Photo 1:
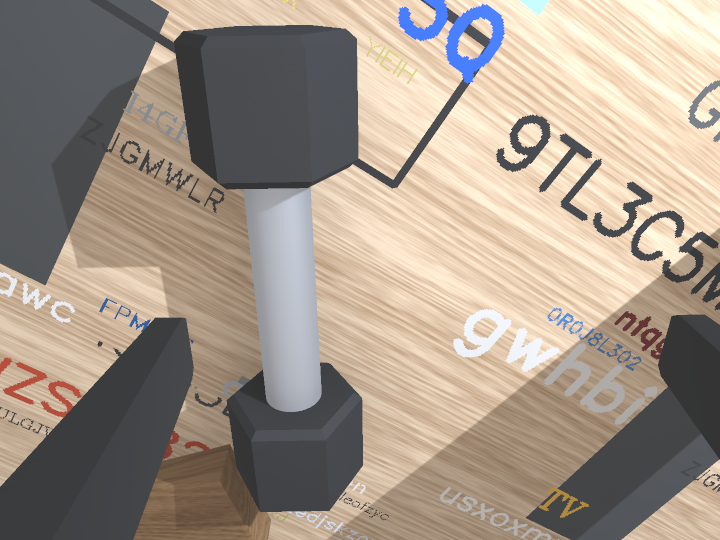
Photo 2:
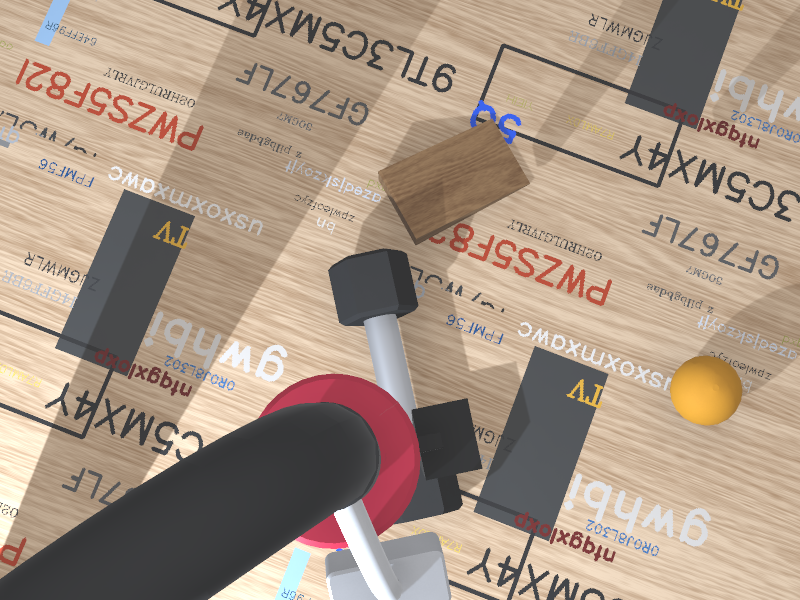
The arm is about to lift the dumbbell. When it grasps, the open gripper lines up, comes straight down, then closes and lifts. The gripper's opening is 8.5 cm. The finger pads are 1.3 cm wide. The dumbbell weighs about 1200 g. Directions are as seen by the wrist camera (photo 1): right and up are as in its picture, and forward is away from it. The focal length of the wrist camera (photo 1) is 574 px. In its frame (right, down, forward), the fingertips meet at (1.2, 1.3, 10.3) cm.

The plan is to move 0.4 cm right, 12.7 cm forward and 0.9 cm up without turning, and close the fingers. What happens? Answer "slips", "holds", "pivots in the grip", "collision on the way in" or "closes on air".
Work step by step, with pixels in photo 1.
Open fingertips: (294, 280) and (506, 279)
Their height above the table: 2.0 cm
Way in: a finger hits the dumbbell at (283, 313).
Answer: collision on the way in

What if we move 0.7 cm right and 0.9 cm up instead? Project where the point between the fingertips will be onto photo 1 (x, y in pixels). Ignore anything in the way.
(467, 293)
